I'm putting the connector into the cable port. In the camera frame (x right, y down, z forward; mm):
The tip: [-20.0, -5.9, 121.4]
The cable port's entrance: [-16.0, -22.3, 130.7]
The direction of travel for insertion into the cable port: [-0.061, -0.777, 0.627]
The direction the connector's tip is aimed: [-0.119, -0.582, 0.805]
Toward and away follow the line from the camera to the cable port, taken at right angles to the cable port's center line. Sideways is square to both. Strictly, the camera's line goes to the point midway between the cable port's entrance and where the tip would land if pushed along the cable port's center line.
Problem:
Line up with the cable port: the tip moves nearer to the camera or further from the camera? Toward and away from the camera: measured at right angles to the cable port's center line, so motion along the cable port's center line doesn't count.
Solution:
nearer
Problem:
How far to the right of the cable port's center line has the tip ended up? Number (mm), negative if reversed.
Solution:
-4.6
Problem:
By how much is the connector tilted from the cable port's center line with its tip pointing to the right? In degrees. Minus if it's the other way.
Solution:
-1
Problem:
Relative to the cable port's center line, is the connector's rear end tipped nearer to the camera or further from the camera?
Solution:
nearer
